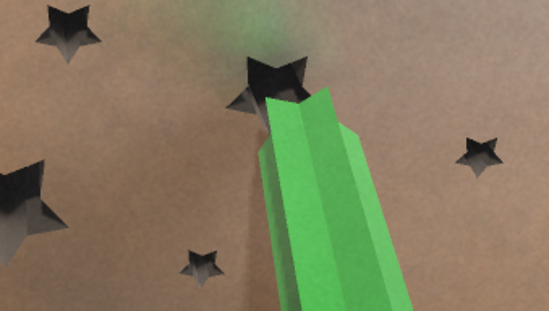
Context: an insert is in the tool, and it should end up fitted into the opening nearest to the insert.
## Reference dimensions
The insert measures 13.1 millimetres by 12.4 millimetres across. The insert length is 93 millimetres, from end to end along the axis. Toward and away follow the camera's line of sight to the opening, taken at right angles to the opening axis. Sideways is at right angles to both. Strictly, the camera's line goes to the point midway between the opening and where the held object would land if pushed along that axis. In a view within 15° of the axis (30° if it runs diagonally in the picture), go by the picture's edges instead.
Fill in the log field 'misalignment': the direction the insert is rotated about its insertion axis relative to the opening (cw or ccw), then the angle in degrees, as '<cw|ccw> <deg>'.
ccw 14

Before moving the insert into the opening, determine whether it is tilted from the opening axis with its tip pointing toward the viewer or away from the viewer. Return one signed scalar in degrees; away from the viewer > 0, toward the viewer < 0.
3

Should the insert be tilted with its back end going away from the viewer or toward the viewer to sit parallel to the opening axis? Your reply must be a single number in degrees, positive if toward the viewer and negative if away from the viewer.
-3

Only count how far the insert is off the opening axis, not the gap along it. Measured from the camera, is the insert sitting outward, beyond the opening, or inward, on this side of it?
Outward

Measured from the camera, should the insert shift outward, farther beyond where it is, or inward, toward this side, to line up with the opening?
Inward

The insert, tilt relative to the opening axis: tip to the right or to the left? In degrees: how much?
right, 5°

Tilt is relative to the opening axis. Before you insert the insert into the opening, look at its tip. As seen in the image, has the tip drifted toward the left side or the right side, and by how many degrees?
The right side, 5 degrees

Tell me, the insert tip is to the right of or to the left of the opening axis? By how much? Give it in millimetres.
right, 2 mm

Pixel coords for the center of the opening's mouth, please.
[274, 94]

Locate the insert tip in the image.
[304, 128]

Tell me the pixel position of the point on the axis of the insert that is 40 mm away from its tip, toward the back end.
[340, 285]

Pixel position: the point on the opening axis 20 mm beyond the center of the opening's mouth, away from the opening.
[304, 158]

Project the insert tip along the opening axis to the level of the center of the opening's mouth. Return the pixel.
[290, 100]
